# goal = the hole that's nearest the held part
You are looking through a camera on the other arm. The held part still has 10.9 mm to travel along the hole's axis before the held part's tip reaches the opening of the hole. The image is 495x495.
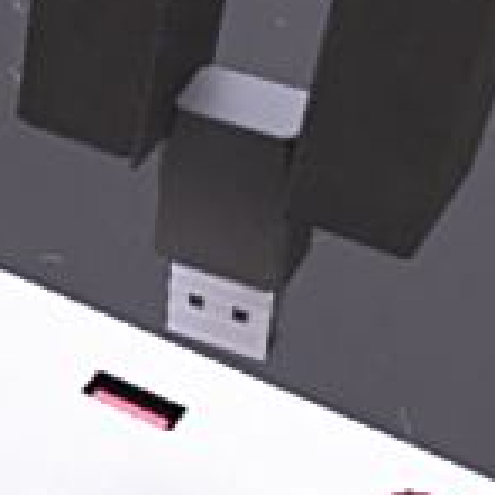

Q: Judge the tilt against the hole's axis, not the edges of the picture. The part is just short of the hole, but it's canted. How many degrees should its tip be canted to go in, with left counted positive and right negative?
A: +3°
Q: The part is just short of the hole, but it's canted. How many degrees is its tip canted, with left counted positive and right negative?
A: -3°
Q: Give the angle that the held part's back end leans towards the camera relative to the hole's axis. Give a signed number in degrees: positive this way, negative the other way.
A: -1
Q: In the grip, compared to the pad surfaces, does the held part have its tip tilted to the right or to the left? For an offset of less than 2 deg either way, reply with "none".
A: Right
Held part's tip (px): (222, 334)
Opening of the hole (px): (134, 400)
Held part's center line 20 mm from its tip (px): (237, 193)
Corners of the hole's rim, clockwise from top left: (98, 366), (192, 407), (171, 434), (77, 392)
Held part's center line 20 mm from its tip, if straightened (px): (247, 197)
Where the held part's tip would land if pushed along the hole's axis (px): (209, 401)
